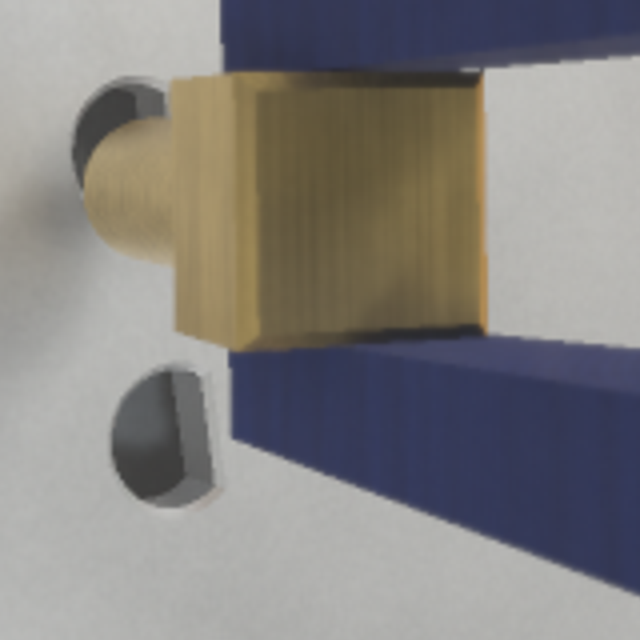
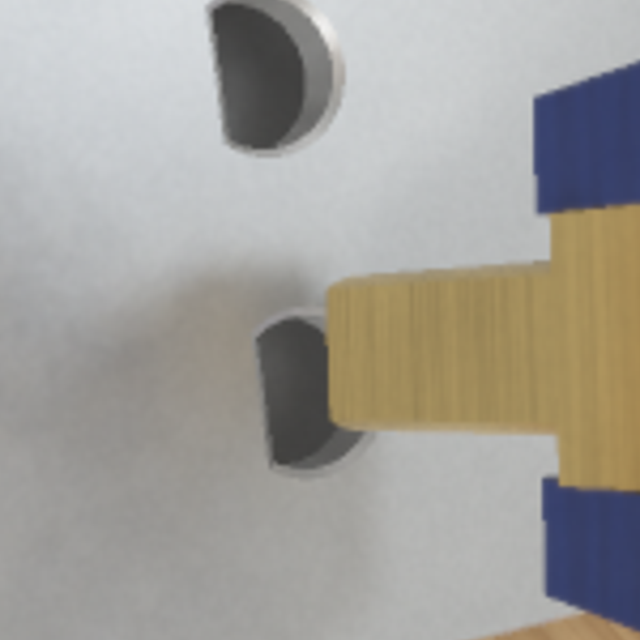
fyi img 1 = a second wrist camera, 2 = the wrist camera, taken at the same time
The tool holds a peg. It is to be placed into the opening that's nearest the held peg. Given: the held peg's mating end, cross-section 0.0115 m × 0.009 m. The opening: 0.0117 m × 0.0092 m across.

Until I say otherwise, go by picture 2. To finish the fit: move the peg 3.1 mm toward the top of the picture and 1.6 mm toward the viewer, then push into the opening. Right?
Not yet. That move goes the wrong way. Swing the peg's back end 10.6° toward the viewer, pivoting on its tip. Twist it 6.9° anticlockwise, as seen from its back end. Shift the peg 3.1 mm toward the bottom of the picture and 1.6 mm toward the viewer. Then guide it straight in.
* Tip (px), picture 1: (150, 189)
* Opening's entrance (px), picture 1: (139, 153)
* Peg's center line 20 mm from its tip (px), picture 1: (235, 197)
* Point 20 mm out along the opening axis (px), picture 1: (264, 149)
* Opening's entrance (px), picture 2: (309, 392)
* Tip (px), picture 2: (361, 352)
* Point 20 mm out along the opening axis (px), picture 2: (431, 401)
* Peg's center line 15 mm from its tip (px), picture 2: (492, 349)
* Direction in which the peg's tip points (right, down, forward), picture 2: [-0.63, 0.04, 0.78]
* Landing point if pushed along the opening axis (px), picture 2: (331, 352)
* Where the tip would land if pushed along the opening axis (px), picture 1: (120, 189)
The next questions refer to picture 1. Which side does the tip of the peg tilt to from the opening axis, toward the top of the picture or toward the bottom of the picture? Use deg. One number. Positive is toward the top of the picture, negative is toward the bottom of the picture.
1.2
